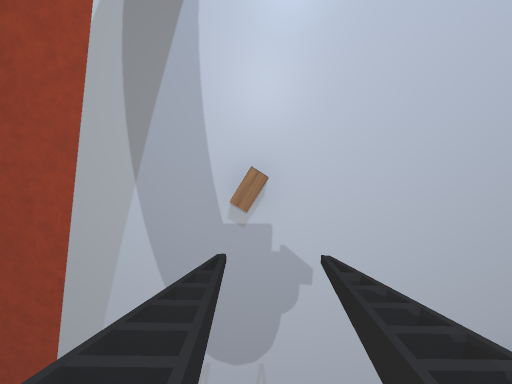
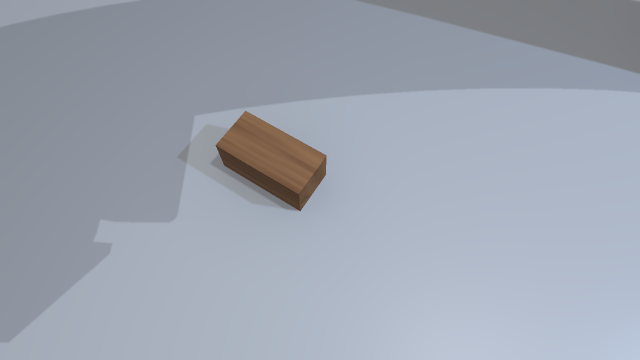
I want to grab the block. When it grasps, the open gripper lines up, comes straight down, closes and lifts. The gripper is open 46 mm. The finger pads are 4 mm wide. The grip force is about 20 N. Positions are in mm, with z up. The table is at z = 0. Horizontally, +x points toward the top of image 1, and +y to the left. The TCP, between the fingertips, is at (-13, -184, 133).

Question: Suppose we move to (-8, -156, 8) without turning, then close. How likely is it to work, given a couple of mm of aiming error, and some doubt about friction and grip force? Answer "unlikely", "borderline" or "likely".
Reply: borderline

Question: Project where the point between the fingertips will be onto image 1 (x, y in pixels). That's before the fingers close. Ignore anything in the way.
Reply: (237, 198)

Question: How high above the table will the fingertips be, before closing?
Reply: 8 mm

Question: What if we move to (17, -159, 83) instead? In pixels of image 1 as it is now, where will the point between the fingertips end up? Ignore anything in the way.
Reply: (231, 183)

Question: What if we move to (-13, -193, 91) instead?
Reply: (281, 229)

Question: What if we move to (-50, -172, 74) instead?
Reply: (250, 267)

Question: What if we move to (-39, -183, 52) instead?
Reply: (264, 243)
